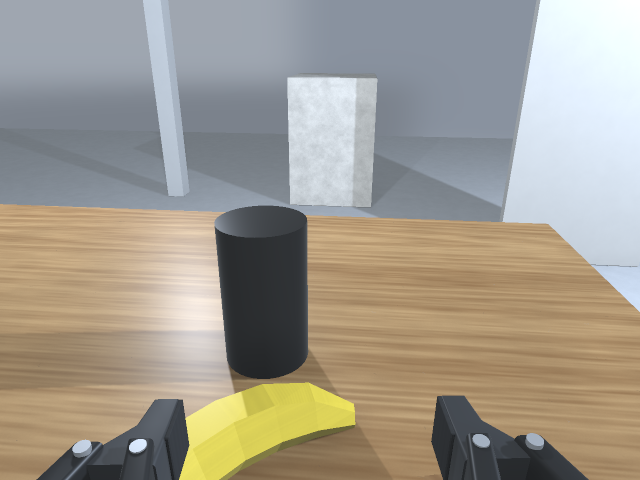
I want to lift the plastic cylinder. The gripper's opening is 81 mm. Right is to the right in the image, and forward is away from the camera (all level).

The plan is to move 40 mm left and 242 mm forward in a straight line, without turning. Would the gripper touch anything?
Yes.
